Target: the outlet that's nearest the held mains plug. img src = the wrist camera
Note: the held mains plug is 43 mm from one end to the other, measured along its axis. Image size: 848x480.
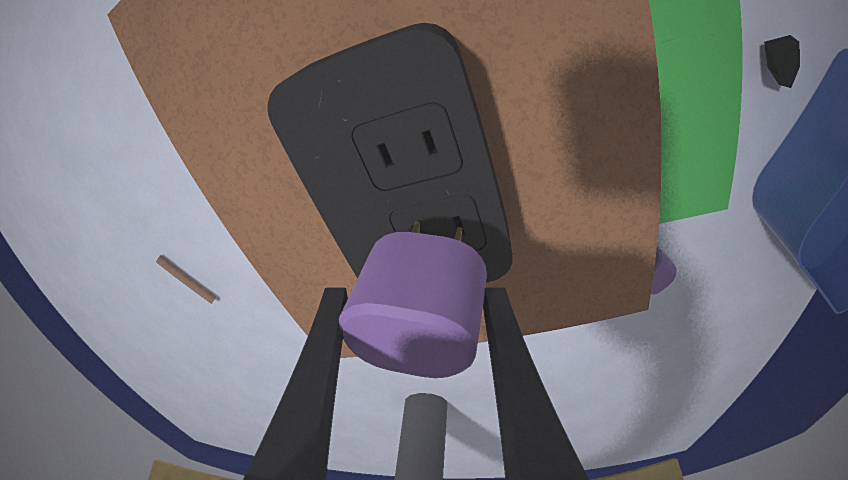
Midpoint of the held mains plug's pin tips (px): [438, 232]
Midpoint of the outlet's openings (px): [438, 230]
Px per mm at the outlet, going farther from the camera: 2.6
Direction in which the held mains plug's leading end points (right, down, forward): [0.21, -0.61, 0.76]
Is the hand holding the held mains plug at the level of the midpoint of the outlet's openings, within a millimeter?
Yes
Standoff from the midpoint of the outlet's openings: 1.0 mm
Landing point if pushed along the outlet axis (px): [438, 230]
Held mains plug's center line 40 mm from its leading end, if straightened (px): [428, 340]
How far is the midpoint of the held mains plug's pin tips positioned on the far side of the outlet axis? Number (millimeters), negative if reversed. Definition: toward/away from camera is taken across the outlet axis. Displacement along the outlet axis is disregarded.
-0.2
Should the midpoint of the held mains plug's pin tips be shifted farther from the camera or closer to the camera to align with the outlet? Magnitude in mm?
Farther, 0.2 mm
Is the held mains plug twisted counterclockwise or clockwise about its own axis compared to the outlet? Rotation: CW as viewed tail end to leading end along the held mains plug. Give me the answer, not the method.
Clockwise
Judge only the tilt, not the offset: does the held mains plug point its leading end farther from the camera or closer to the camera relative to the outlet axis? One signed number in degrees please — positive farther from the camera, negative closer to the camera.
-1
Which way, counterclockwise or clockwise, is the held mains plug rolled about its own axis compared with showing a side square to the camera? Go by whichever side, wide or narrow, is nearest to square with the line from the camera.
Counterclockwise
